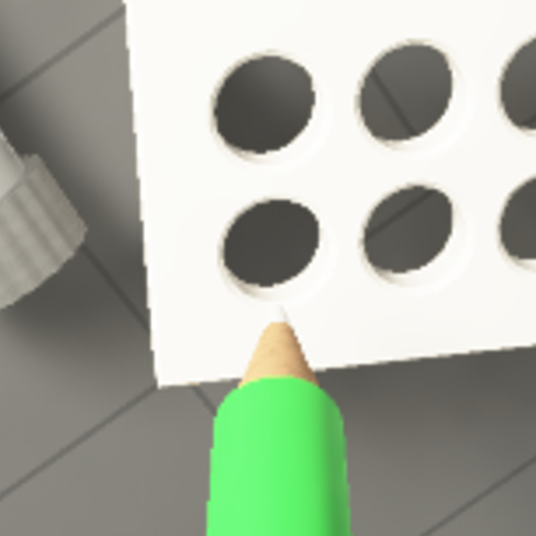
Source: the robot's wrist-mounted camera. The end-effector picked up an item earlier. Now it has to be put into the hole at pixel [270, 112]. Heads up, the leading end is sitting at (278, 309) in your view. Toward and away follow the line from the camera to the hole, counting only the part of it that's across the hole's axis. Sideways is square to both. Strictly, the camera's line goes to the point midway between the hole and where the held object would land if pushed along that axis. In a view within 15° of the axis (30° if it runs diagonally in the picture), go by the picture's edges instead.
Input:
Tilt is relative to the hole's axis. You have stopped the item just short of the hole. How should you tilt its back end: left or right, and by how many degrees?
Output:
Right, 12.3°
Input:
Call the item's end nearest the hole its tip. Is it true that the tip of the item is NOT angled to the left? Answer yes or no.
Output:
yes
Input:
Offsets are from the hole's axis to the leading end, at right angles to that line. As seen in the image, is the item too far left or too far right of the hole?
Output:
Too far left
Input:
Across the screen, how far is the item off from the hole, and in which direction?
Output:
13.1 mm to the left
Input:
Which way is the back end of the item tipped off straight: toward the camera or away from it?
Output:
The back end is tipped away from the camera.
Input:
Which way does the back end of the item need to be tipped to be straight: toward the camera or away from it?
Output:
The back end needs to be tipped toward the camera.
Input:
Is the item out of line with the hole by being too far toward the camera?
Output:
No
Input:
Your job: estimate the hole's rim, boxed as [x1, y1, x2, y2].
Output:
[215, 57, 325, 167]
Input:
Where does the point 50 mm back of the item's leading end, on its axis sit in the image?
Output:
(279, 532)
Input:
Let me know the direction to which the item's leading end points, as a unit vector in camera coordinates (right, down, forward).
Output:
[0.00, -0.47, 0.88]
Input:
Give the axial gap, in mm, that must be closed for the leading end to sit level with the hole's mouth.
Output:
19.9 mm
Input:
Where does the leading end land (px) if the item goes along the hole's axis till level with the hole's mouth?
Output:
(255, 262)
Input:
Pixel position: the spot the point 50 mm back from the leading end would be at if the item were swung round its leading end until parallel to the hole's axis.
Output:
(360, 474)
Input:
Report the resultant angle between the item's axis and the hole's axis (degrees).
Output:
12.5°
